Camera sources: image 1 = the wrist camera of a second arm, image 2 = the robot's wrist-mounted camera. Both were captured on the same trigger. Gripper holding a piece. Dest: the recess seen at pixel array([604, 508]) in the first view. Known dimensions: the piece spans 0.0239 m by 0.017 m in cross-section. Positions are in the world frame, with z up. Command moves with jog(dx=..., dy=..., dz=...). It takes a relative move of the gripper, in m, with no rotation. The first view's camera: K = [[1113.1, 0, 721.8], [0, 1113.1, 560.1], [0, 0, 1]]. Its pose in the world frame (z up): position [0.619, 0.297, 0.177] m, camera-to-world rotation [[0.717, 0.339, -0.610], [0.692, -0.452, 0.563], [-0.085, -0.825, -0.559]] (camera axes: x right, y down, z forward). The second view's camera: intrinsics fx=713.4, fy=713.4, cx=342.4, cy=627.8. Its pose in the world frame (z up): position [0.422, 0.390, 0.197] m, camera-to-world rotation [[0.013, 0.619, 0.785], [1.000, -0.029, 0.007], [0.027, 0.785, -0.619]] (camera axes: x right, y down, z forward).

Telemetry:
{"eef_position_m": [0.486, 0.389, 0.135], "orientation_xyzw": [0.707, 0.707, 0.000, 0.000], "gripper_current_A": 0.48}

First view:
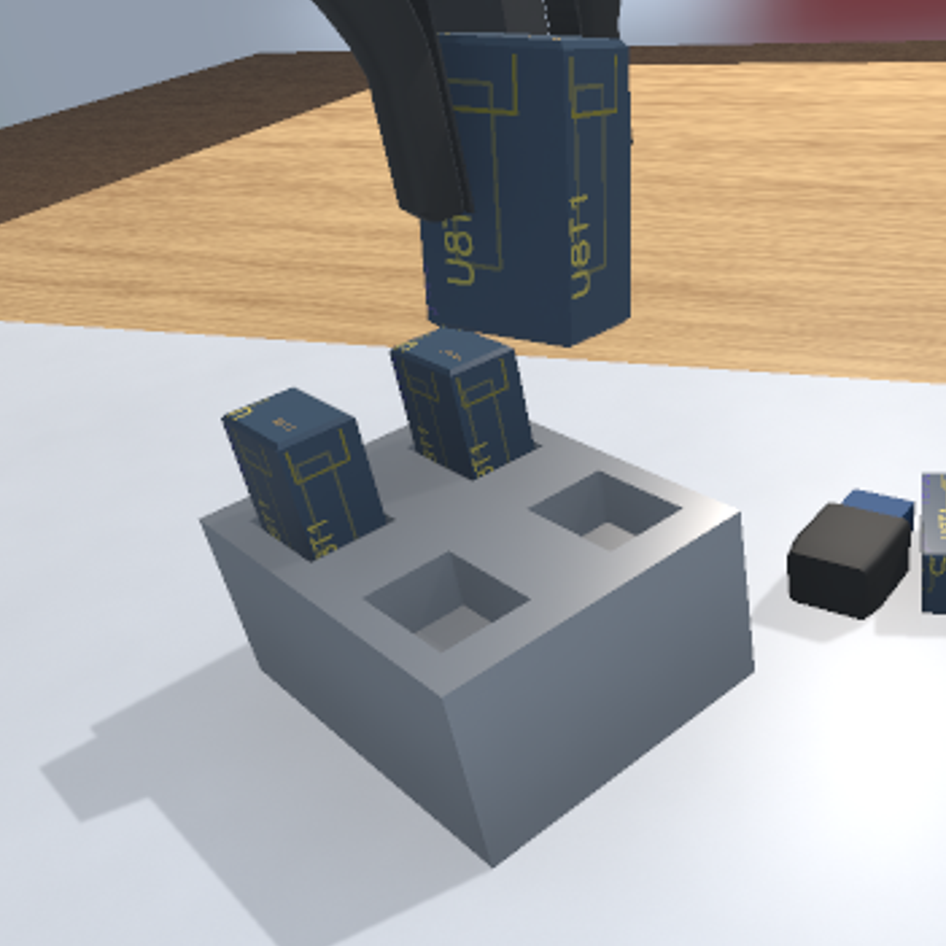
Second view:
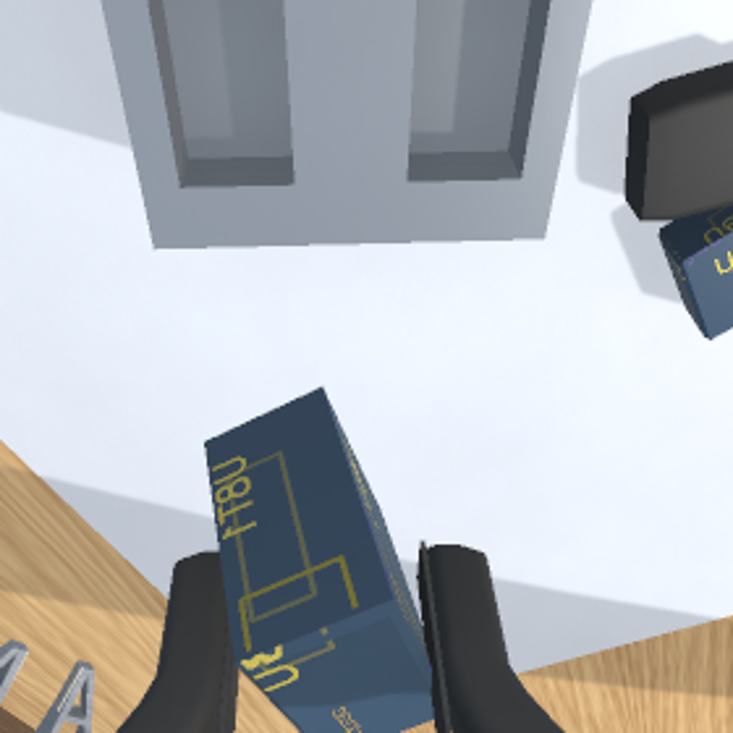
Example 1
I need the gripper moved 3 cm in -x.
jog(dx=-0.030, dy=0.000, dz=0.000)
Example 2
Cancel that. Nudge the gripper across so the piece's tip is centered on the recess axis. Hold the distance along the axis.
jog(dx=-0.030, dy=0.029, dz=0.000)
